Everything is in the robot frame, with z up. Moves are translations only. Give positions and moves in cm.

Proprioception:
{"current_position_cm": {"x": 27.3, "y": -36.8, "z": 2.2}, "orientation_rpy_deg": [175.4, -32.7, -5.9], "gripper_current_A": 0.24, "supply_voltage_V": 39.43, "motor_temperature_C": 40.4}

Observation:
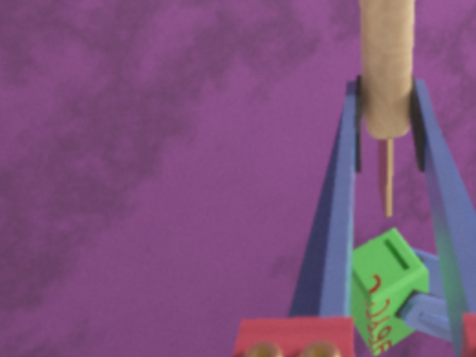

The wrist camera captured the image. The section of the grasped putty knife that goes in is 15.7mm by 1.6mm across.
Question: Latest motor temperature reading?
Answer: 40.4 C
